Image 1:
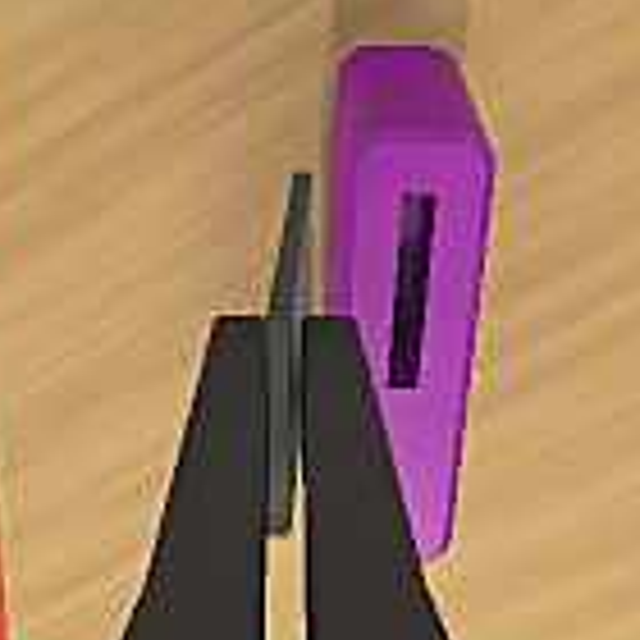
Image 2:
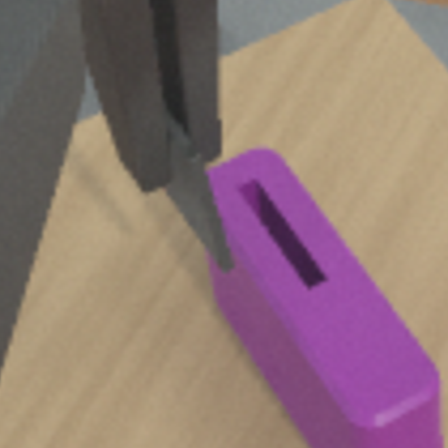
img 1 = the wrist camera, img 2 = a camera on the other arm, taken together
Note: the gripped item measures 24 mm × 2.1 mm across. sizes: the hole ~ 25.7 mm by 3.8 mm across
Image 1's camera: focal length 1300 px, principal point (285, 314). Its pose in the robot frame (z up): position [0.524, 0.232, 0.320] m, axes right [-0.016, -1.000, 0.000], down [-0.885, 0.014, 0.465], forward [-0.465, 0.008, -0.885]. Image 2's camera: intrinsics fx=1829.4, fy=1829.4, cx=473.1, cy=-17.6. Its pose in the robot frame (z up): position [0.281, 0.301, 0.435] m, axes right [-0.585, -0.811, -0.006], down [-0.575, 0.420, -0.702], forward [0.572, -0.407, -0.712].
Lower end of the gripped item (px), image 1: (303, 271)
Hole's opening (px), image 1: (410, 294)
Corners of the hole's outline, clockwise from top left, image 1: (403, 192), (436, 193), (417, 388), (386, 387)
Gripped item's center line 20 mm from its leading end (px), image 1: (289, 364)
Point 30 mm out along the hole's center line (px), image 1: (437, 433)
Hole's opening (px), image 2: (281, 232)
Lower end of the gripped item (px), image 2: (194, 222)
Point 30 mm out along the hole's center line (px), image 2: (266, 118)
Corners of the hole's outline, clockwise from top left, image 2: (236, 187), (255, 177), (328, 279), (308, 289)
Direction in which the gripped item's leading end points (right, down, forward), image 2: [0.06, 0.65, 0.76]
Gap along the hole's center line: 6 mm
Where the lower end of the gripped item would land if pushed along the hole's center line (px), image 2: (198, 244)
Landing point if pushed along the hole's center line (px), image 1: (302, 248)

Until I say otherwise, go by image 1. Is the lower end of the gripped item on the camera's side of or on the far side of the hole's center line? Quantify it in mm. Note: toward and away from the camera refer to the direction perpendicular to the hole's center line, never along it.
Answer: 8 mm to the camera's side

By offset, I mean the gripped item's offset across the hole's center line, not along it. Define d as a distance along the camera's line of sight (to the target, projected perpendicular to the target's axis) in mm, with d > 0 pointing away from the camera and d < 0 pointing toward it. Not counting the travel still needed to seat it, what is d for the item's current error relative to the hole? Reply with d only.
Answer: -8

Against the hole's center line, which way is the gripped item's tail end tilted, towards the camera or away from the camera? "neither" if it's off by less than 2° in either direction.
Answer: neither

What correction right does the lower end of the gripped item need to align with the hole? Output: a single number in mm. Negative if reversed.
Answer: 12

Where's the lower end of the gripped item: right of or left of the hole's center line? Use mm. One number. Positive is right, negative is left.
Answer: -12

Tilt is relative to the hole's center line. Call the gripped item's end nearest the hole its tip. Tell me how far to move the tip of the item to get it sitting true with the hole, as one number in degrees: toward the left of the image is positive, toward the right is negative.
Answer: 5°

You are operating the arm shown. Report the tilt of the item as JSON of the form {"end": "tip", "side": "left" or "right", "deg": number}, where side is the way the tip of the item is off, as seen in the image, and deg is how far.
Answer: {"end": "tip", "side": "right", "deg": 5}
